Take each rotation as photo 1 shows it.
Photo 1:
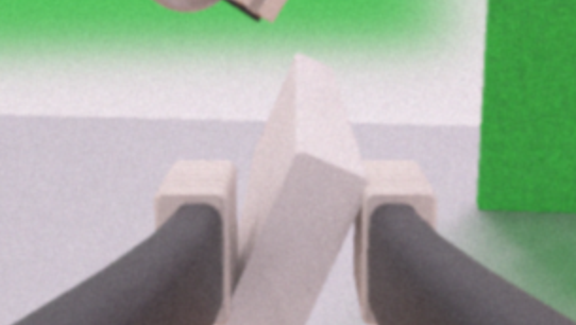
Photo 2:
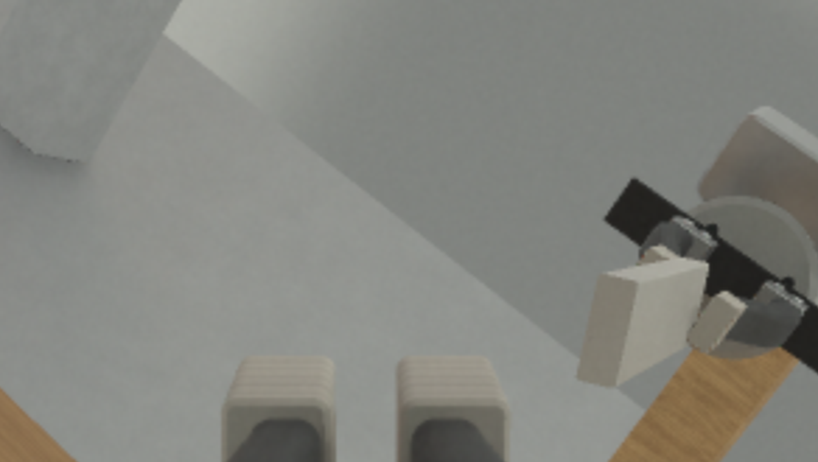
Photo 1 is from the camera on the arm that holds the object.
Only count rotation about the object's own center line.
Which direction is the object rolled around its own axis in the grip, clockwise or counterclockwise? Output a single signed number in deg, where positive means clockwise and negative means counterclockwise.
23
